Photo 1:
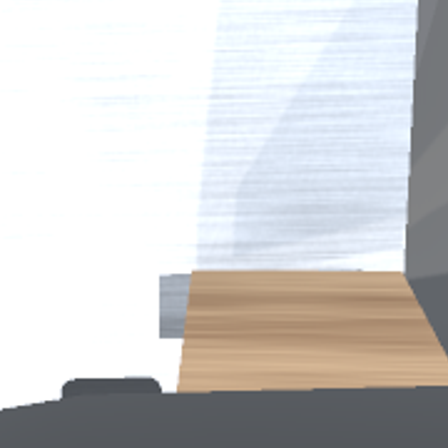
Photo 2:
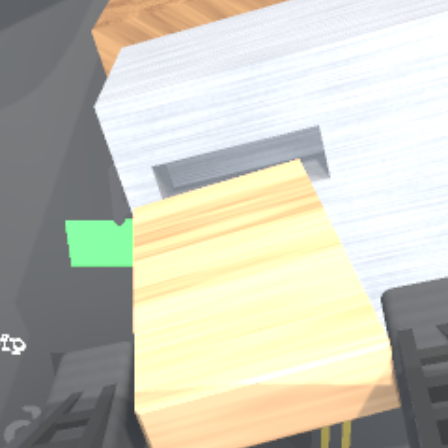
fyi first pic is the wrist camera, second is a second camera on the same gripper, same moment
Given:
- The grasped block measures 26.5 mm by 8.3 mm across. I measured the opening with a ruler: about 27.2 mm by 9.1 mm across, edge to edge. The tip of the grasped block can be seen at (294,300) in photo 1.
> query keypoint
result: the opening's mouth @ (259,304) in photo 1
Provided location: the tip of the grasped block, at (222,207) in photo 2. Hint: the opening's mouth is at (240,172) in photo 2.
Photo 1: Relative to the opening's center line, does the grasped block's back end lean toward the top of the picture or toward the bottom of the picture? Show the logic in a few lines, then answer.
Tip at (294,300)
30 mm back along its center line: (308,381)
If it were straight, that would be at (351,372)
The difference has a component of 10.2 px toward the bottom of the picture
At about 9.02 px/mm, that's 10.2 / 9.02 = 1.1 mm
Its back end leans asin(1.1 / 30) = 2° that way, so its tip points toward the top of the picture
Answer: Down
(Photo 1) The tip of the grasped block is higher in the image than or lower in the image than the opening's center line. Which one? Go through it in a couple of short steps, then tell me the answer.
Tip at (294,300), opening at (259,304)
Gap along the axis ≈ 6.5 mm
Pushed straight in, it lands at (284,288)
Its miss has a component of 16.2 px toward the top of the picture
Scale that way ≈ 7.13 px/mm
Offset = 16.2 / 7.13 = 2.3 mm
Answer: Higher
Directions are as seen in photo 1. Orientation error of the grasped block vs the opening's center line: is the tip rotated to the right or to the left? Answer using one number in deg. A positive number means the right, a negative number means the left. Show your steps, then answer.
Tip at (294,300)
30 mm back along its center line: (308,381)
If it were straight, that would be at (351,372)
The difference has a component of 41.2 px to the left
At about 9.51 px/mm, that's 41.2 / 9.51 = 4.3 mm
Its back end leans asin(4.3 / 30) = 8° that way, so its tip points to the right
Answer: +8
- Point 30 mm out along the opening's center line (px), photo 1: (306,373)
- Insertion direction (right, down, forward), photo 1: [0.02, -0.26, 0.97]
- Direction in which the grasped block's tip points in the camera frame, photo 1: [0.16, -0.29, 0.94]
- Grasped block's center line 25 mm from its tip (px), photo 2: (239,279)
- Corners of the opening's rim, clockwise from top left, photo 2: (151,166), (319,125), (330,178), (168,215)
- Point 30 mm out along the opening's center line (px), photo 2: (234,266)
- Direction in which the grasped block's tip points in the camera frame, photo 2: [-0.04, -0.51, 0.86]
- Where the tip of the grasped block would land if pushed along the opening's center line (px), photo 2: (224,189)
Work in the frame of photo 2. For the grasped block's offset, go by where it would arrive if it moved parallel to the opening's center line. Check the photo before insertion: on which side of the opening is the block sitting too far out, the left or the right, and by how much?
The left, 2.4 mm
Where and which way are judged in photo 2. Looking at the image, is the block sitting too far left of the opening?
Yes
